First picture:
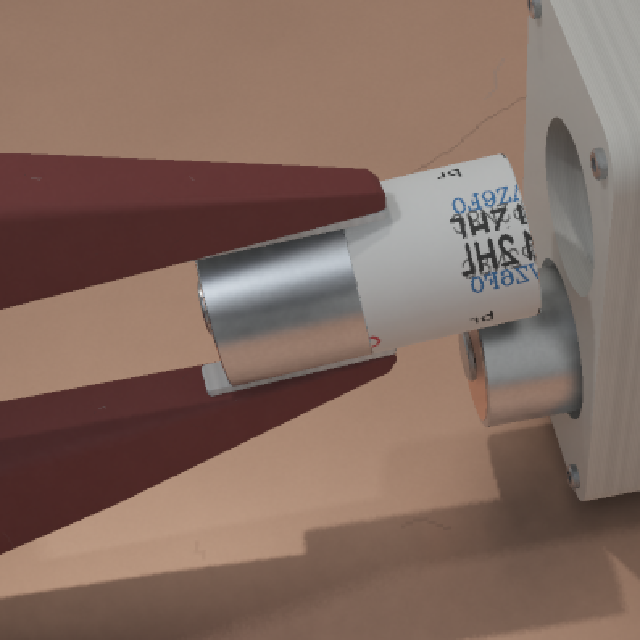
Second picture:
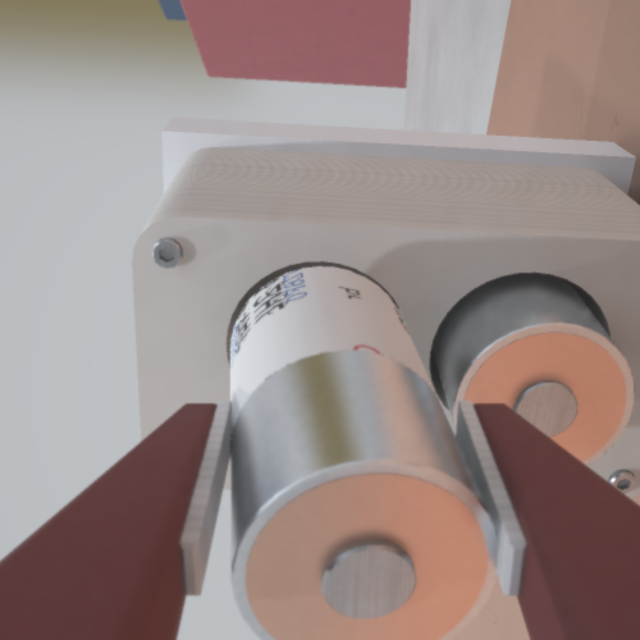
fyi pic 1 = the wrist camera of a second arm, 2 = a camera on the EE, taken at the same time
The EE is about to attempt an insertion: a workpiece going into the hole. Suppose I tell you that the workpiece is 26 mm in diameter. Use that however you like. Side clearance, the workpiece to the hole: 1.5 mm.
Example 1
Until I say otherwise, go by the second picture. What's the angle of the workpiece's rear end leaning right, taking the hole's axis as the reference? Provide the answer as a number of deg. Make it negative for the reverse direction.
+5
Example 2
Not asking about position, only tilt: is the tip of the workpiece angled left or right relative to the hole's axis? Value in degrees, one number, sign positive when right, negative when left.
-5
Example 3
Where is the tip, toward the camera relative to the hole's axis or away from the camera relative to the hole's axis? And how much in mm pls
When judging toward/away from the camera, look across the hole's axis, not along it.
Toward, 4.0 mm
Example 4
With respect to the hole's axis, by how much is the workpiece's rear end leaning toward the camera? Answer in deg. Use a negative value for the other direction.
0
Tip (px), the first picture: (522, 234)
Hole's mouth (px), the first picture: (568, 207)
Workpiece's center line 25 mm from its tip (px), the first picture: (367, 270)
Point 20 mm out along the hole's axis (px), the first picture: (446, 228)
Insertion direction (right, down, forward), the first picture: [0.98, -0.18, 0.11]
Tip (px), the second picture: (318, 349)
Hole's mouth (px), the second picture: (317, 348)
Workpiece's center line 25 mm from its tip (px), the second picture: (338, 438)
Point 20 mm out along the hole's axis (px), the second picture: (318, 410)
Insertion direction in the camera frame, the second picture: [-0.01, -0.47, 0.88]
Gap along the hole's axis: 8.7 mm
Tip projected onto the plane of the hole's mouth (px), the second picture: (318, 325)
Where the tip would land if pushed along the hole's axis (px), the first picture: (575, 224)
